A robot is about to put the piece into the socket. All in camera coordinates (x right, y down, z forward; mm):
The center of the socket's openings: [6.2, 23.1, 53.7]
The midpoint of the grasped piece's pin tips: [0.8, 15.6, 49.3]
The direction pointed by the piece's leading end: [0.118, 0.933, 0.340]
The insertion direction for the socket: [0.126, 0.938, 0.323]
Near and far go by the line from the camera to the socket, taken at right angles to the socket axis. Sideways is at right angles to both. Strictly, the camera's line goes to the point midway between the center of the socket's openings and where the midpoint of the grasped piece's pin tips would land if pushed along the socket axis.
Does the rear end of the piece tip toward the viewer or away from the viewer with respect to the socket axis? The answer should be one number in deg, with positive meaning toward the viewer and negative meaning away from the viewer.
+1
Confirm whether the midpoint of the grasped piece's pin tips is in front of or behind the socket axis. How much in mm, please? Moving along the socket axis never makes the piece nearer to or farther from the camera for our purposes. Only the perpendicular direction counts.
in front, 1.6 mm
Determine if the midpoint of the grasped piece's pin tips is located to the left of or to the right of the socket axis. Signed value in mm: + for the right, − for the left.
-4.3
